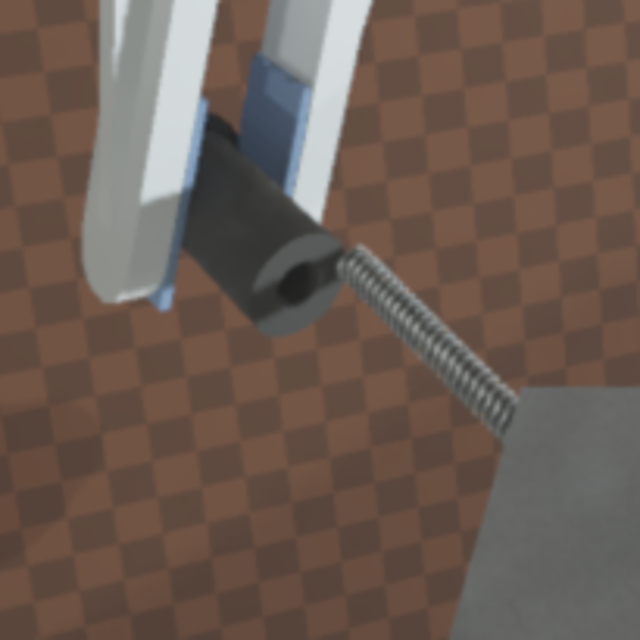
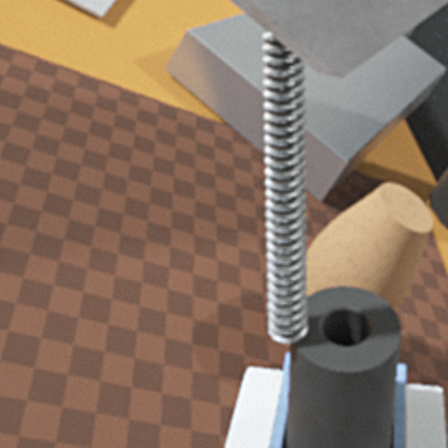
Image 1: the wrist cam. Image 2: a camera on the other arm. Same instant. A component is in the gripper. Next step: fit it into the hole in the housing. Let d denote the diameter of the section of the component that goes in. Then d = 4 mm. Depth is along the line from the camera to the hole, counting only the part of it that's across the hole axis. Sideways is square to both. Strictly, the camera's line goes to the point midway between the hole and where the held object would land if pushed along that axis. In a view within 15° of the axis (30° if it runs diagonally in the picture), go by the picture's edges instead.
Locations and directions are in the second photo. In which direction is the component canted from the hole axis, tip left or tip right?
Right
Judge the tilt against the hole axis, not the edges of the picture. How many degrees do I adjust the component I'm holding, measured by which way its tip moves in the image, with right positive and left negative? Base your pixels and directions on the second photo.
-3°
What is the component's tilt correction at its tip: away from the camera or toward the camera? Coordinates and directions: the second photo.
The tip needs 5° away from the camera.
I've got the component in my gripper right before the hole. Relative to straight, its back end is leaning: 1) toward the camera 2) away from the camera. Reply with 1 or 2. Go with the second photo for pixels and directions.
2
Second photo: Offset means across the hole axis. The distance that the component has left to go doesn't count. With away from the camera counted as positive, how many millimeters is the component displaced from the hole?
-1.3 mm
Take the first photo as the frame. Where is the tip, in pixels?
[351, 260]
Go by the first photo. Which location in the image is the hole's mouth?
[299, 285]
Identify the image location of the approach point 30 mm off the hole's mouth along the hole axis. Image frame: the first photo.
[476, 460]
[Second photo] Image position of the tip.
[288, 331]
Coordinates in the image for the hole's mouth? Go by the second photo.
[345, 325]
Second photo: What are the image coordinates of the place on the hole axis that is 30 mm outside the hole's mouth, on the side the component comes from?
[363, 60]
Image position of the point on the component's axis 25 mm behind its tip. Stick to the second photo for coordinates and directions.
[284, 99]
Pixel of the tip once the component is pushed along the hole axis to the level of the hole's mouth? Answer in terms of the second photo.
[287, 333]
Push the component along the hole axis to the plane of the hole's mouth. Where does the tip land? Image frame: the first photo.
[349, 258]
